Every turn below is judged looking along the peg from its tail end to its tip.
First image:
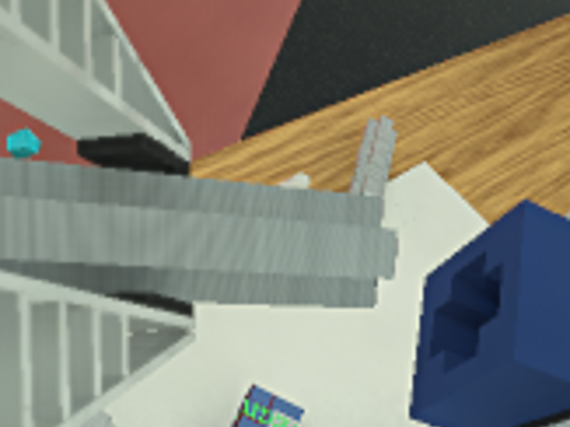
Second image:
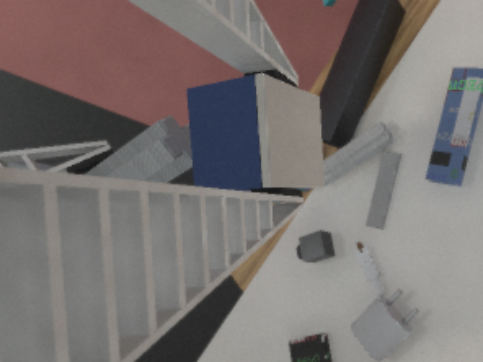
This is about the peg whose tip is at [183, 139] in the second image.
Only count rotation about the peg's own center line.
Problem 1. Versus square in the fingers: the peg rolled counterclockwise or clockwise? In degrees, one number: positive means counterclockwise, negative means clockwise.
-11
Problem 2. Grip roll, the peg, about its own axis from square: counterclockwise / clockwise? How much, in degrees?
11° clockwise
